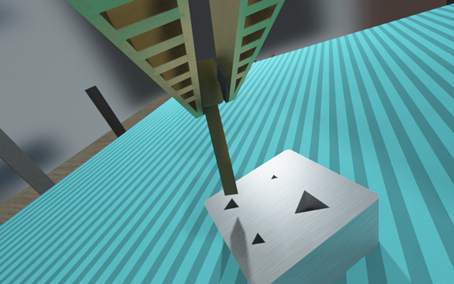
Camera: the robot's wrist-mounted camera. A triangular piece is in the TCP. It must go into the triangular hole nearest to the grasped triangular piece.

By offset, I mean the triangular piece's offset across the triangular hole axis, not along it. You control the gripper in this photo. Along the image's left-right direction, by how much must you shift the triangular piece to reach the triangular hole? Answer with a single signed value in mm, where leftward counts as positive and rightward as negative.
+3.9 mm
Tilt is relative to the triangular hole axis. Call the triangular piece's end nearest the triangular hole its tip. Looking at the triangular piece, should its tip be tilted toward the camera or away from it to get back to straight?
away
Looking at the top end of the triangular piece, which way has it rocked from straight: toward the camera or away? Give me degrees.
Away from the camera, 17°
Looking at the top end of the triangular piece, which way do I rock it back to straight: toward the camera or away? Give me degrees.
Toward the camera, 17°
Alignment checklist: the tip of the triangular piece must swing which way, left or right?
right
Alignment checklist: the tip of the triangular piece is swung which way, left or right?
left
